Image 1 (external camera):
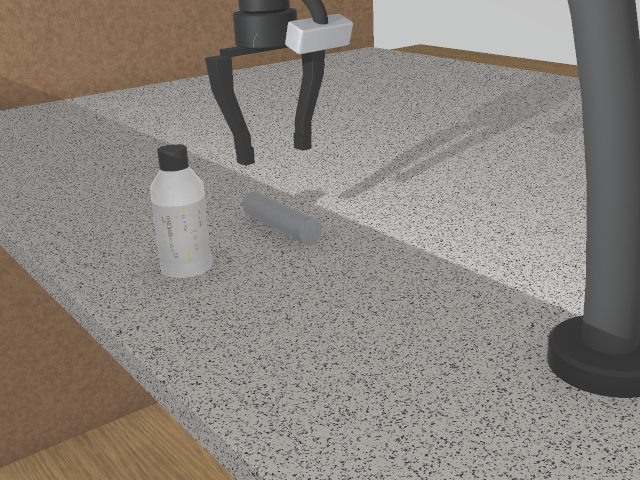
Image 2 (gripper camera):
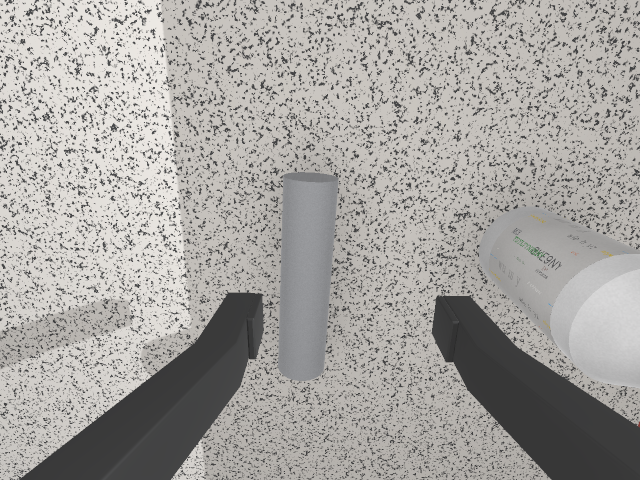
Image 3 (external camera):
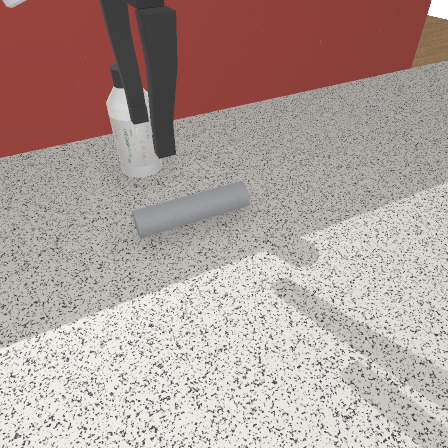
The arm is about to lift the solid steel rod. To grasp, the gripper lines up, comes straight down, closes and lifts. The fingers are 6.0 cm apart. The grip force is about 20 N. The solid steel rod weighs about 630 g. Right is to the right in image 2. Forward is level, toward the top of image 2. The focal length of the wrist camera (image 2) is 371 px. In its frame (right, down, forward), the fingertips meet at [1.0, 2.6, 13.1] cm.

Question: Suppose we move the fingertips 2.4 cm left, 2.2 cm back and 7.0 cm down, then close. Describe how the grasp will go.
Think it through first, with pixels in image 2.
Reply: Open fingertips: [241, 281] and [350, 283]
Their height above the table: 2.5 cm
Way in: clear.
The fingers overlap it by 0.4 cm from their tips.
They meet a corner or a slope.
That's too steep for friction to hold.
Answer: It slips out of the fingers as they lift.

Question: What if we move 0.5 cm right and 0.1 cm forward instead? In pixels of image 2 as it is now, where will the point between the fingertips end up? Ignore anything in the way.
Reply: [362, 310]

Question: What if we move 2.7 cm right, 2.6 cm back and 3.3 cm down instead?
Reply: [400, 326]
